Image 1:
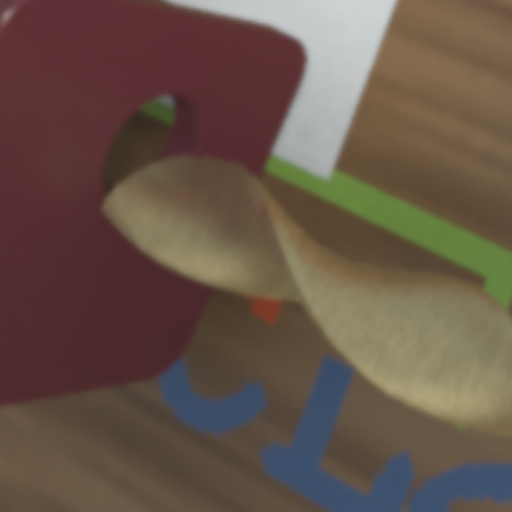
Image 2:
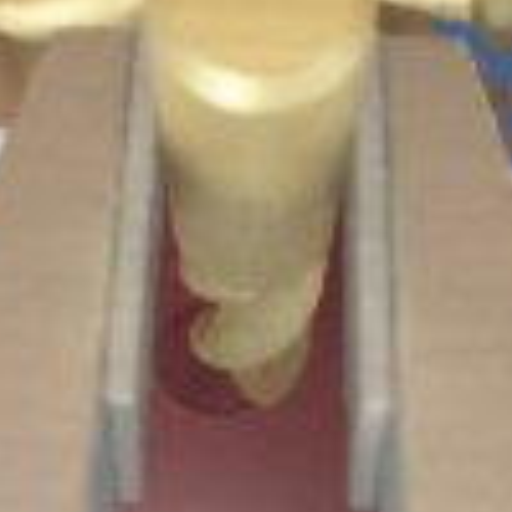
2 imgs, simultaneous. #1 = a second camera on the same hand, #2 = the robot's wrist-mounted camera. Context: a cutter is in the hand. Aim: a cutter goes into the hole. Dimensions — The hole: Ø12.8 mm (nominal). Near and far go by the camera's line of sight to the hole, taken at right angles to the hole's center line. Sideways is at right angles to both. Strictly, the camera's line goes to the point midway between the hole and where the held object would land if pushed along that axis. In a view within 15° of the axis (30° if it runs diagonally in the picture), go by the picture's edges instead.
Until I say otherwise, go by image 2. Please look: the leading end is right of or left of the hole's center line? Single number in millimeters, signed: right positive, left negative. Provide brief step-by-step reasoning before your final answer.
Leading end at x=249, y=354, hole at x=217, y=354
Gap along the axis ≈ 1.4 mm
Pushed straight in, it lands at x=248, y=357
Its miss has a component of 31.6 px right
Scale that way ≈ 9.06 px/mm
Offset = 31.6 / 9.06 = 3.5 mm
Answer: +3.5

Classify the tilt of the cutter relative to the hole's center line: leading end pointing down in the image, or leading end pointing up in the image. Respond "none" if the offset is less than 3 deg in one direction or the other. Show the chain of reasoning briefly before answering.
Leading end at x=249, y=354
50 mm back along its center line: x=252, y=245
If it were straight, that would be at x=277, y=238
The difference has a component of 7.5 px down in the image
At about 11.61 px/mm, that's 7.5 / 11.61 = 0.6 mm
Its back end leans asin(0.6 / 50) = 1° that way, so its leading end points up in the image
Answer: none

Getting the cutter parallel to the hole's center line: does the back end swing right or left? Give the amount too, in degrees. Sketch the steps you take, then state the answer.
Leading end at x=249, y=354
50 mm back along its center line: x=252, y=245
If it were straight, that would be at x=277, y=238
The difference has a component of 24.5 px left
At about 12.08 px/mm, that's 24.5 / 12.08 = 2.0 mm
Its back end leans asin(2.0 / 50) = 2° that way, so its leading end points right
Answer: right, 2 deg

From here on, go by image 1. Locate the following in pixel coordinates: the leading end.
x=151, y=186

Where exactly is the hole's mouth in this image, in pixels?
x=155, y=151

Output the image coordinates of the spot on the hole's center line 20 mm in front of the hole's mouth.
x=290, y=229

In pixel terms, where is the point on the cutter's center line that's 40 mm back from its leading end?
x=443, y=344

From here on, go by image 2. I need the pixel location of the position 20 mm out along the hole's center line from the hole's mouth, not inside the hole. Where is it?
x=222, y=315

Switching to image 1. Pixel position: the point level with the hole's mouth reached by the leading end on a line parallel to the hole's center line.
x=142, y=180
